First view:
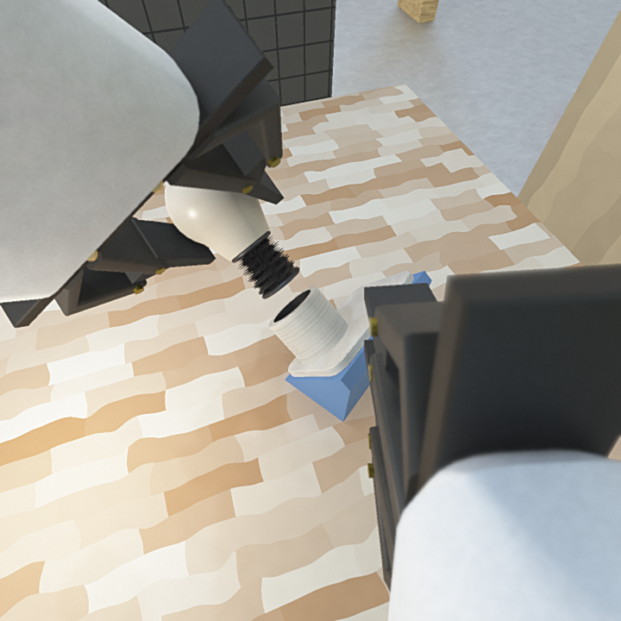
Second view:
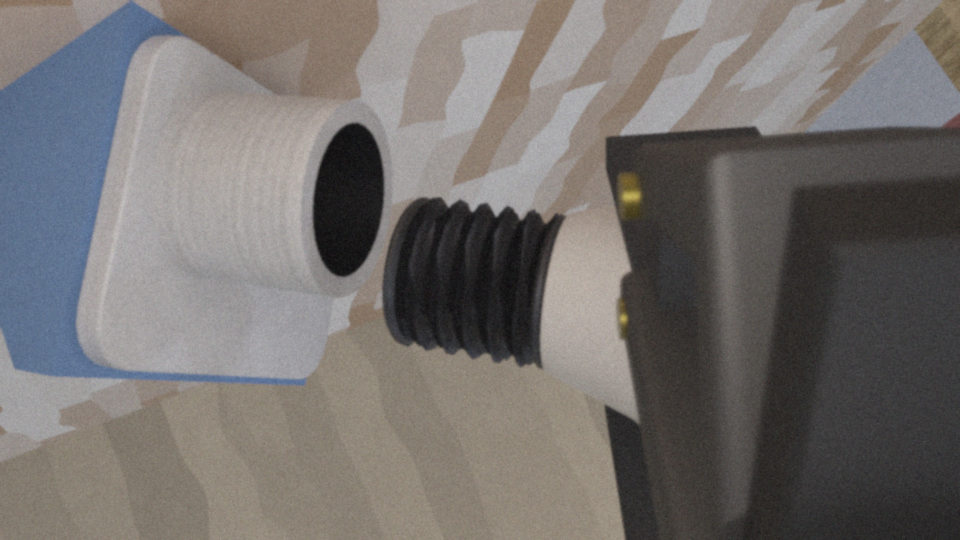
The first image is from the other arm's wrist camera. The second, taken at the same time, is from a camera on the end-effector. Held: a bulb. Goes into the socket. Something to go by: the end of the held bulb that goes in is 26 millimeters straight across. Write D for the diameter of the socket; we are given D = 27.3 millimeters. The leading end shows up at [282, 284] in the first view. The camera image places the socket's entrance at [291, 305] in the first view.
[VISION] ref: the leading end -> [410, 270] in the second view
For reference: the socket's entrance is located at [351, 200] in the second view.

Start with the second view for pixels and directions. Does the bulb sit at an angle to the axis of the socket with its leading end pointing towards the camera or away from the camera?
Towards

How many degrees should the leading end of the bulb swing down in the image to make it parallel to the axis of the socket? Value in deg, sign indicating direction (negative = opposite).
1

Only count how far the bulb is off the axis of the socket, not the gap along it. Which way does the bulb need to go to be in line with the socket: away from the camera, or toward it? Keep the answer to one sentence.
It needs to go away from the camera.

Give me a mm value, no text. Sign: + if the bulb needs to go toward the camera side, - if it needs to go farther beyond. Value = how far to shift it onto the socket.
-2.9

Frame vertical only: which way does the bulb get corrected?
Toward the top

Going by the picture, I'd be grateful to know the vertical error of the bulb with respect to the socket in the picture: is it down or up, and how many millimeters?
Down, 10.6 mm

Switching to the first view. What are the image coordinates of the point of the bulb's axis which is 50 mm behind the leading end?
[218, 206]

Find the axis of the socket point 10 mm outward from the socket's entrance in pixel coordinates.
[280, 292]

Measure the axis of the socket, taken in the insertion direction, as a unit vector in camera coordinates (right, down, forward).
[0.64, 0.74, 0.22]

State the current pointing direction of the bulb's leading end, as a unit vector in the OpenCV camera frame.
[0.61, 0.76, 0.22]

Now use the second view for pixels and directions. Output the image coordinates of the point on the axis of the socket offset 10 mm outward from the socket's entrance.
[403, 206]

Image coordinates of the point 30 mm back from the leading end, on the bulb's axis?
[585, 297]

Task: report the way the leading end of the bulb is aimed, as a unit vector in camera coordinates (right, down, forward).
[-0.95, -0.14, 0.27]

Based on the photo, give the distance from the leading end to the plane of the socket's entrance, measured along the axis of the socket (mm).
13.9 mm

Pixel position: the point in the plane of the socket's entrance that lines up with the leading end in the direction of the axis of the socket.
[336, 260]

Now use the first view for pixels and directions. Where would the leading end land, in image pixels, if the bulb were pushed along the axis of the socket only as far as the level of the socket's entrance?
[299, 304]
